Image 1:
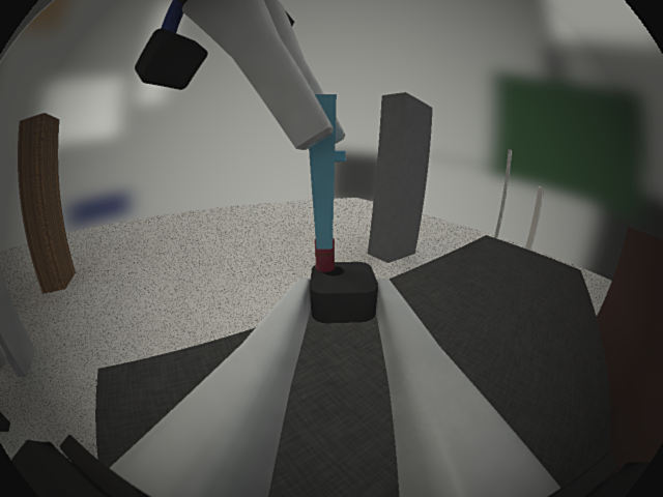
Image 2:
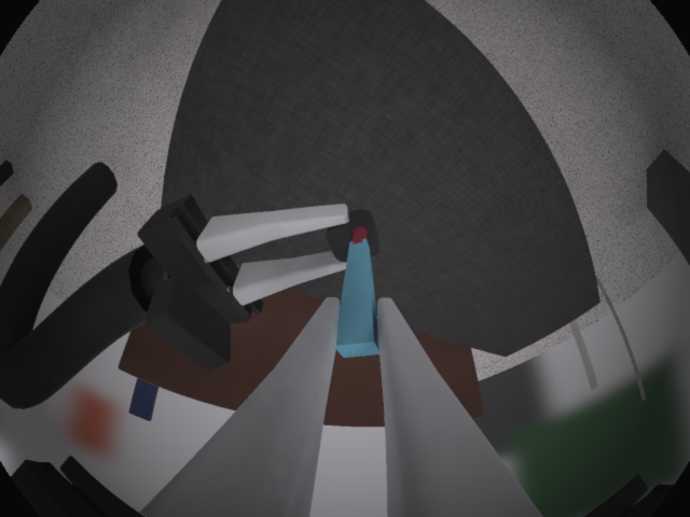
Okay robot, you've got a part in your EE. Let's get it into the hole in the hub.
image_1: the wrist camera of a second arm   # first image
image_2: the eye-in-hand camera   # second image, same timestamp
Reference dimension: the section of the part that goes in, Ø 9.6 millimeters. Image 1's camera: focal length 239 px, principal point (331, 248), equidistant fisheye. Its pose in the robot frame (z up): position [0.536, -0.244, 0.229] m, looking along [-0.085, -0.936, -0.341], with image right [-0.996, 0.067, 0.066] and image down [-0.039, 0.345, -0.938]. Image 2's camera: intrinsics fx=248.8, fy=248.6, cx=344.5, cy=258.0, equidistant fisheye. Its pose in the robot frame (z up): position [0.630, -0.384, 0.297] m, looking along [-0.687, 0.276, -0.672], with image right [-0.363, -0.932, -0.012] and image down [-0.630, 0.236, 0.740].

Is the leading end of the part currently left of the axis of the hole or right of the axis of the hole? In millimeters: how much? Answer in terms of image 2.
0.2 mm right
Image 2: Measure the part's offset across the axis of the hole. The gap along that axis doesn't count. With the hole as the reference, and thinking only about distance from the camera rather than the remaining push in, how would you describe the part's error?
Closer to the camera than the target
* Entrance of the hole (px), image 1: (333, 270)
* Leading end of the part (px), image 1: (325, 268)
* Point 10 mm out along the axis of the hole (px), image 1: (333, 251)
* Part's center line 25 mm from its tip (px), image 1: (323, 219)
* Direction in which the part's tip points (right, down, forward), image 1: [0.02, 0.93, 0.36]
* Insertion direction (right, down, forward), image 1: [0.02, 0.93, 0.36]
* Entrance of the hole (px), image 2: (359, 237)
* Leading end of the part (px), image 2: (359, 232)
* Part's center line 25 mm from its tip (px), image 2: (359, 259)
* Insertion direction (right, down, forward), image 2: [0.05, -0.69, 0.72]
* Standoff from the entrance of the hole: 0.8 mm
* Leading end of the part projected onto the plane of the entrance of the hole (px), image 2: (359, 231)
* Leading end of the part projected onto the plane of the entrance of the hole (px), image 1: (325, 269)
